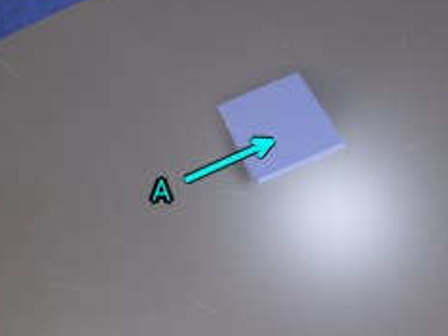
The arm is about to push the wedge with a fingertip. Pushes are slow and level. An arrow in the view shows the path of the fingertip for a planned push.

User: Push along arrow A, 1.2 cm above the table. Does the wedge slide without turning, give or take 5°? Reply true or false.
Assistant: true
